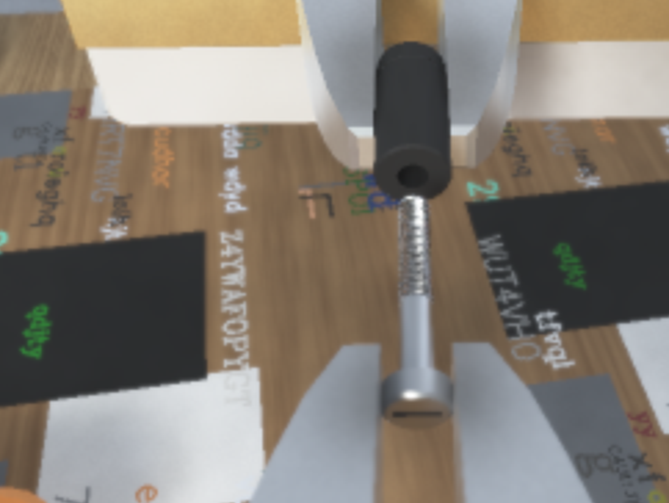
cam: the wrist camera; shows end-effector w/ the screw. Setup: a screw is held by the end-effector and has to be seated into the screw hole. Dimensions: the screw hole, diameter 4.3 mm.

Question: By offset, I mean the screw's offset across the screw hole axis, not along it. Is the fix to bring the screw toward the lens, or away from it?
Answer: Away from the lens, 3 mm.
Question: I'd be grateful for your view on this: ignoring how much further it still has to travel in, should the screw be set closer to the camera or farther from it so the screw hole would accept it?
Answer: farther
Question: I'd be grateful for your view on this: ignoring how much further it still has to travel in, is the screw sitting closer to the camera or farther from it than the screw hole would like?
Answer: closer
